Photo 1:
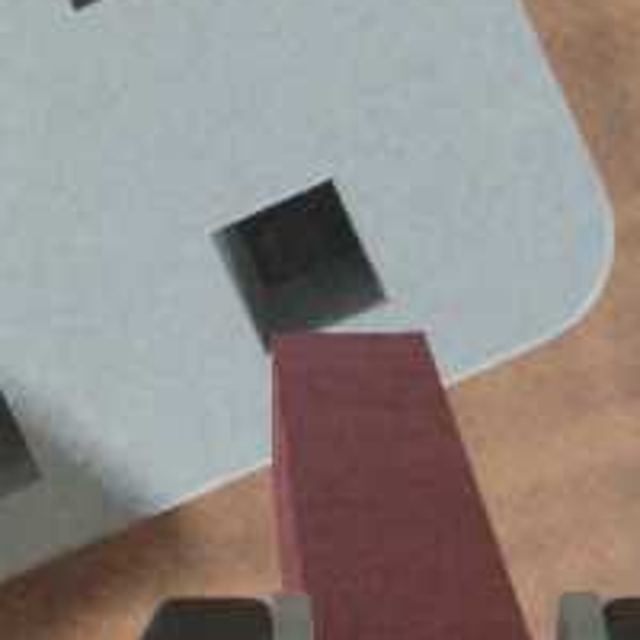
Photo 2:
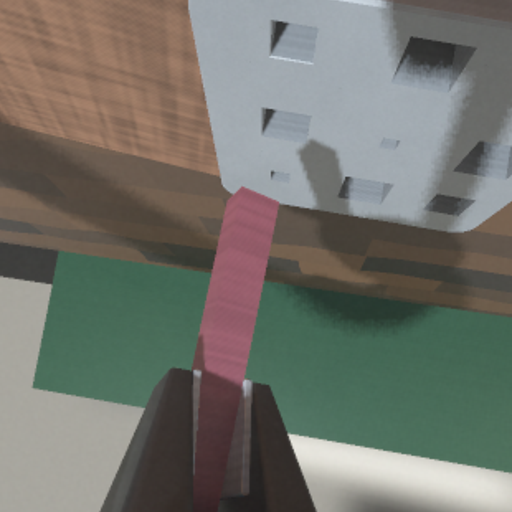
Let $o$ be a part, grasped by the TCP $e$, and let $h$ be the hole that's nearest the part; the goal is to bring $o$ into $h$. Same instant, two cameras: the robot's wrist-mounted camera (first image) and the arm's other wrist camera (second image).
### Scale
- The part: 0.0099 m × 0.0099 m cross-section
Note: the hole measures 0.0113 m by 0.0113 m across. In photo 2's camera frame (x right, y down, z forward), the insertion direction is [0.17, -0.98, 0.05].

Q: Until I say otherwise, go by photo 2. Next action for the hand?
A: Tilt the part's back end 2.5° to the far side, pivoting on its leading end. Roll it 24.7° counterclockwise, as seen from its back end. Move the part 3.2 mm right. Then guide it straight in.
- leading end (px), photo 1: (347, 406)
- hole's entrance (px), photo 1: (297, 266)
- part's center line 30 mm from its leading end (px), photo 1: (388, 598)
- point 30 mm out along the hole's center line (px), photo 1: (299, 368)
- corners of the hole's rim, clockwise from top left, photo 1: (208, 233), (331, 178), (386, 298), (264, 353)
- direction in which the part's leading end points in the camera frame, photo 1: [-0.03, -0.14, 0.99]
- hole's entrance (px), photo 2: (293, 43)
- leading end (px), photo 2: (252, 201)
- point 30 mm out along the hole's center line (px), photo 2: (273, 157)
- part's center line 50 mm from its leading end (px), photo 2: (211, 400)
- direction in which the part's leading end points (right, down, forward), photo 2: [0.19, -0.98, 0.10]
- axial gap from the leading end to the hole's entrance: 42.0 mm
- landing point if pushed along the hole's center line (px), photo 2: (280, 40)
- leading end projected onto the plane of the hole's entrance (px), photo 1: (334, 254)
